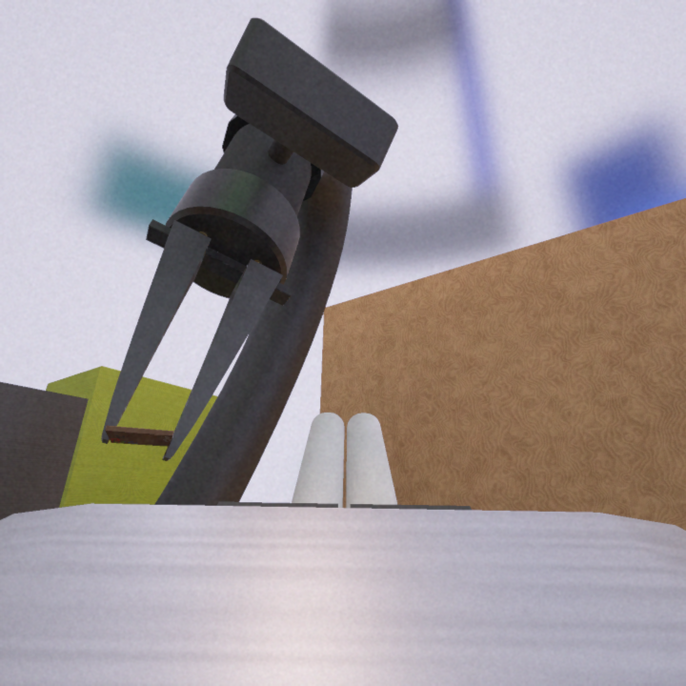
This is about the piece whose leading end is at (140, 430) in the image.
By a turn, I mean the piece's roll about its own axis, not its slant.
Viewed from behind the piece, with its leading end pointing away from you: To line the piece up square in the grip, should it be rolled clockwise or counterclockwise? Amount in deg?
counterclockwise, 12.9 degrees

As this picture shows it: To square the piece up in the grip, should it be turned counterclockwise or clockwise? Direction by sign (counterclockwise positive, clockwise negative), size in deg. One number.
-12.9
